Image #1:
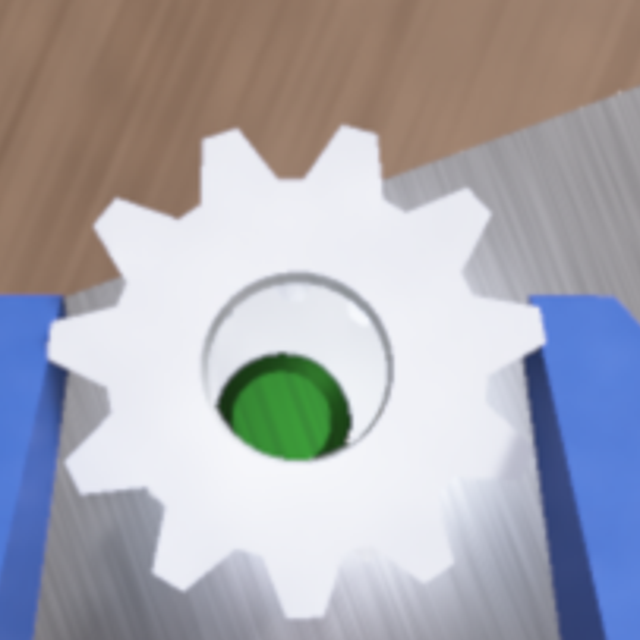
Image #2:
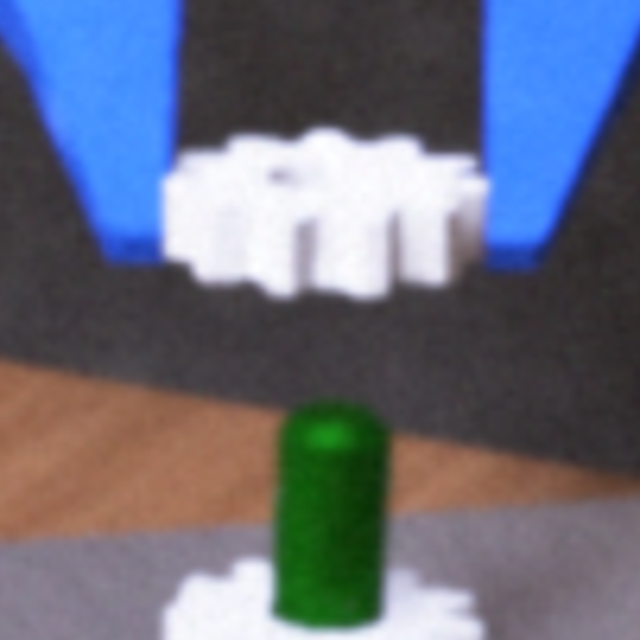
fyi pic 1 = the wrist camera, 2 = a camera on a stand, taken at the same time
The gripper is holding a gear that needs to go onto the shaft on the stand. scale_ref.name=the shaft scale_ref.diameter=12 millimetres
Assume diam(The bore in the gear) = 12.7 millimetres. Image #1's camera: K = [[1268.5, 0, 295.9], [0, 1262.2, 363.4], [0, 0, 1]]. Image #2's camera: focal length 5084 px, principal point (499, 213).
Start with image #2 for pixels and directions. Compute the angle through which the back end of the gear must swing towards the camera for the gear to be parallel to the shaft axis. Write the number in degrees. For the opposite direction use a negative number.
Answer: 0

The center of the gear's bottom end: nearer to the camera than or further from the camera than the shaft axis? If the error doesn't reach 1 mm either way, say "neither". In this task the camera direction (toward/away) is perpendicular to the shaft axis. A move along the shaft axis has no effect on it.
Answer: Nearer

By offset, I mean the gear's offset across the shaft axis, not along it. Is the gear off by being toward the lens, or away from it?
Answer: Toward the lens, 3.3 mm.

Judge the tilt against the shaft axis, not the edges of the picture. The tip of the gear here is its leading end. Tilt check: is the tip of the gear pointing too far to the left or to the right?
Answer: right

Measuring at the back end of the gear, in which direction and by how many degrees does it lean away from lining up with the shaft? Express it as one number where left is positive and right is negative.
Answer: +2°

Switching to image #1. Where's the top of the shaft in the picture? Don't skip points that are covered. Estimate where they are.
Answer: (281, 420)

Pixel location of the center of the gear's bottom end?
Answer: (297, 372)

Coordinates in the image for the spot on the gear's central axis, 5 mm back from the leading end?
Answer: (297, 369)

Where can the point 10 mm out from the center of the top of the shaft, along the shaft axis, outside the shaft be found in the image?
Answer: (275, 420)

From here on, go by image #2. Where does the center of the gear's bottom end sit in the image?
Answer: (325, 248)

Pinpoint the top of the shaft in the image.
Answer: (336, 413)

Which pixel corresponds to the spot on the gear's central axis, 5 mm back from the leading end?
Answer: (326, 200)

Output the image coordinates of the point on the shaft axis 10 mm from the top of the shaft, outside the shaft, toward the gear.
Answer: (341, 318)

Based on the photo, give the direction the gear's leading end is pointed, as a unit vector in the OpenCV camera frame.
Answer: [-0.02, 0.96, 0.27]

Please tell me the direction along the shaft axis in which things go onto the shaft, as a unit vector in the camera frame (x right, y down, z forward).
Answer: [-0.06, 0.96, 0.27]

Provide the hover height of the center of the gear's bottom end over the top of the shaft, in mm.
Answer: 18.2 mm

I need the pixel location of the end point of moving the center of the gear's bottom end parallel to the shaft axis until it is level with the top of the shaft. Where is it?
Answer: (317, 422)

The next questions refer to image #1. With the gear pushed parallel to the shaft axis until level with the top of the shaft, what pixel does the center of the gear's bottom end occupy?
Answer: (304, 381)

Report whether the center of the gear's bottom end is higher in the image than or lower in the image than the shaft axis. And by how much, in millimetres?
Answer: Higher, 3.3 mm

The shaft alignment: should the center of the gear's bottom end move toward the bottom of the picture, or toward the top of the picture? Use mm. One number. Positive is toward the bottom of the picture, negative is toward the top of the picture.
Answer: 3.3
